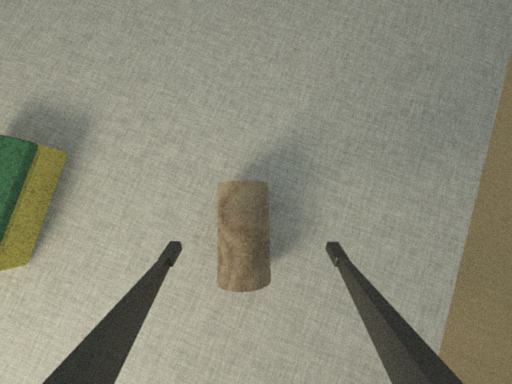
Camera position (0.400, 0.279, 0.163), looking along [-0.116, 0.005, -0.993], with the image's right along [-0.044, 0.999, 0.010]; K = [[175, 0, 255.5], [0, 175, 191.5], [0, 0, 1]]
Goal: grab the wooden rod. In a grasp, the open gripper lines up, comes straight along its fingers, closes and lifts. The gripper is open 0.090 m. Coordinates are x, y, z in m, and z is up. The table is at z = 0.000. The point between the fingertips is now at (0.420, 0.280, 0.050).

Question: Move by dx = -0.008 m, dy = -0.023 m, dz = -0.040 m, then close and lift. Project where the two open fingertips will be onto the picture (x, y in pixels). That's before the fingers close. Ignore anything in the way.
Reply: (175, 226) and (280, 226)

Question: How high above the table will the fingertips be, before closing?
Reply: 0.010 m

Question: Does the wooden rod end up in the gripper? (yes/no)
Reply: yes

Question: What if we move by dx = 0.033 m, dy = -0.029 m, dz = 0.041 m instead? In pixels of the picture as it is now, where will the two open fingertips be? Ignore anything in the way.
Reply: (52, 354) and (293, 352)

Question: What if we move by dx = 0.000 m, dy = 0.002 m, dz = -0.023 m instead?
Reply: (197, 239) and (316, 239)

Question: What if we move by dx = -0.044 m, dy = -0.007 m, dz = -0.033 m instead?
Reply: (195, 184) and (301, 184)

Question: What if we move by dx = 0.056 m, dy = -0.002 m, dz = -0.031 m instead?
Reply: (189, 313) and (307, 313)

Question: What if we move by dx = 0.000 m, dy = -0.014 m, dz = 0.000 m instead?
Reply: (159, 244) and (303, 244)
